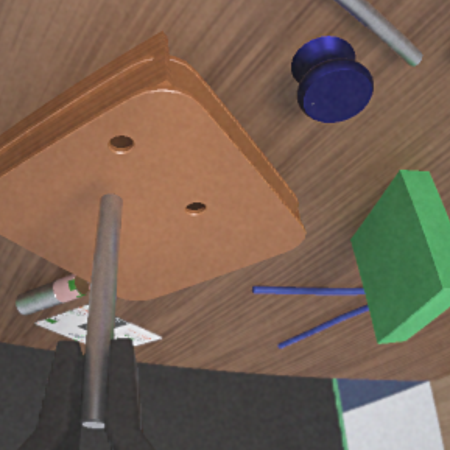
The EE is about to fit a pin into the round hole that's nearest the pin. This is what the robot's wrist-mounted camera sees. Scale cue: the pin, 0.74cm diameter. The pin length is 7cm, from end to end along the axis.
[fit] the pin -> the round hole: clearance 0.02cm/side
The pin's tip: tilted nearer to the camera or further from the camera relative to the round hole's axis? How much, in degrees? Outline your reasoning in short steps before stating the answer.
If it were straight, the pin would be seen about 54° from end-on
It's seen about 50° from end-on
Its back end leans 54 - 50 = 4° nearer to the camera, so its tip points further from the camera
Answer: Further, 4 degrees
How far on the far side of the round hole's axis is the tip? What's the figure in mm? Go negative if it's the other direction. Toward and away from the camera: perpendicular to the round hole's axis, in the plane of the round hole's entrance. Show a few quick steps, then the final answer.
Tip at (111, 199), round hole at (121, 145)
Gap along the axis ≈ 17.5 mm
Pushed straight in, it lands at (111, 157)
Its miss has a component of 12.4 px further from the camera
Scale that way ≈ 2.03 px/mm
Offset = 12.4 / 2.03 = 6.1 mm
Answer: 6.1
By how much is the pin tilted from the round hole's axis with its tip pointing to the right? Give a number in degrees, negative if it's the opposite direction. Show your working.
Tip at (111, 199)
50 mm back along its center line: (99, 349)
If it were straight, that would be at (112, 354)
The difference has a component of 12.9 px to the left
At about 3.85 px/mm, that's 12.9 / 3.85 = 3.4 mm
Its back end leans asin(3.4 / 50) = 4° that way, so its tip points to the right
Answer: 4
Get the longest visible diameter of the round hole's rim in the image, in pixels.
24 px
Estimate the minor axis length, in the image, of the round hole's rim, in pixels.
16 px
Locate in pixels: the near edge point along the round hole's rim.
(121, 137)
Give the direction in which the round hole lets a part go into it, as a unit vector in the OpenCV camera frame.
[-0.07, -0.84, 0.53]
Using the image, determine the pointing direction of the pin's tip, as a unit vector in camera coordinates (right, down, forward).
[-0.01, -0.80, 0.60]
